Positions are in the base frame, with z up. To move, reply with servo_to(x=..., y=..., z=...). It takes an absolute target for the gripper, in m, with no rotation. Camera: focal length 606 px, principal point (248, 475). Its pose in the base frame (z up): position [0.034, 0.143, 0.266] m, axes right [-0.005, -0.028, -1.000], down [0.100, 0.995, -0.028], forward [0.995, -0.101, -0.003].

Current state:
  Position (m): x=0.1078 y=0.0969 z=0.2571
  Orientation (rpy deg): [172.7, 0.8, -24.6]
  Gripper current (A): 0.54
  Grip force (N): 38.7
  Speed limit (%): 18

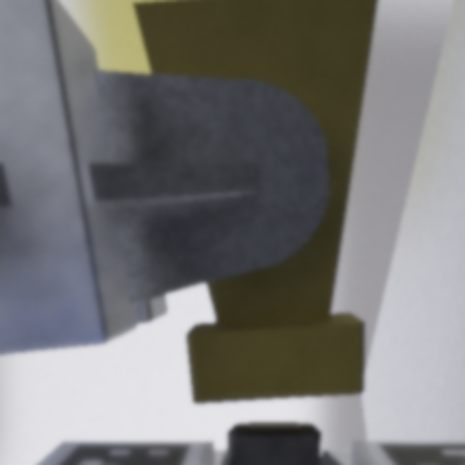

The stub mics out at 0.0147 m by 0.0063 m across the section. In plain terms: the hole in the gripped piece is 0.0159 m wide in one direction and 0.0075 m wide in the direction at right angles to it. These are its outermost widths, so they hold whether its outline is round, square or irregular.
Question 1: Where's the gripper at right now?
x=0.1078 y=0.0969 z=0.2571
